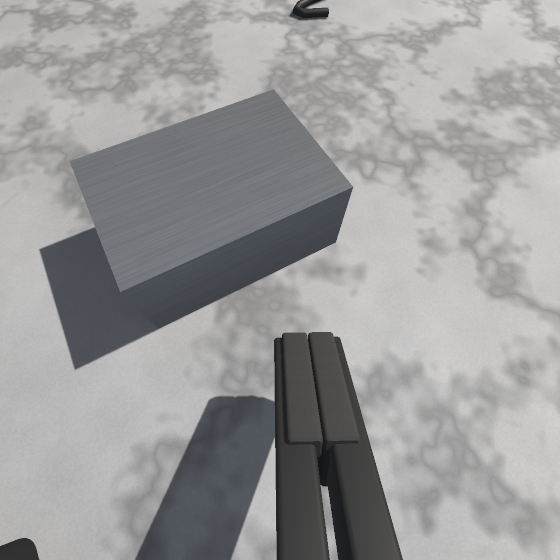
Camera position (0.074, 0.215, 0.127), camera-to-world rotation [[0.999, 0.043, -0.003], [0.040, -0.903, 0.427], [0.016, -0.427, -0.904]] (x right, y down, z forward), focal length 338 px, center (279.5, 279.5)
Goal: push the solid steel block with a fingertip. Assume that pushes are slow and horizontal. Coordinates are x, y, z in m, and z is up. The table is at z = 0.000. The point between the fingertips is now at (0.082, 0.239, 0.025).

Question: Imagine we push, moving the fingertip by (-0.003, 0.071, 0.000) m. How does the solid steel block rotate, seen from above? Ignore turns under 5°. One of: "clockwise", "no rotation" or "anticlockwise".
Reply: anticlockwise

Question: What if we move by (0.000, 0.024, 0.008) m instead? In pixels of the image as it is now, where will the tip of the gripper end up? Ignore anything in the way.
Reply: (309, 270)
